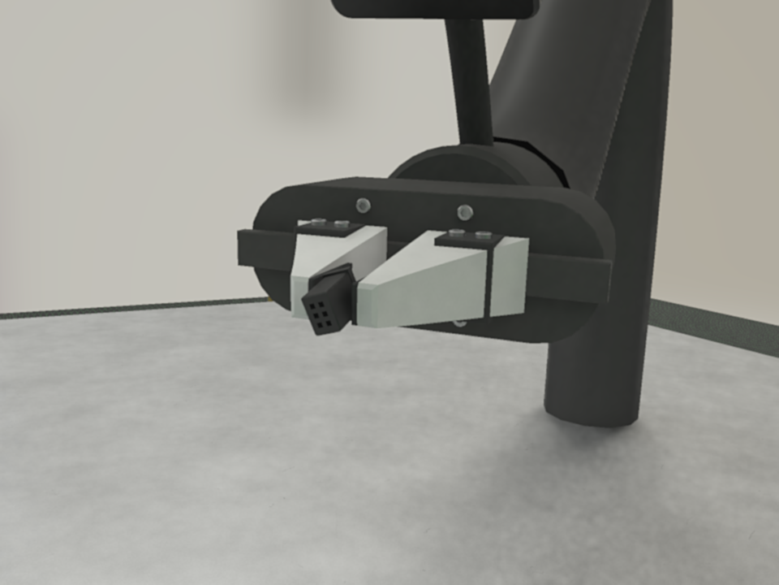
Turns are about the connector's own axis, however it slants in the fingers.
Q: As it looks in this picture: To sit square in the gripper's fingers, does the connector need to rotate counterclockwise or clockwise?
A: Clockwise

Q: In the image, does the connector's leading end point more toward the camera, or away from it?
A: Toward
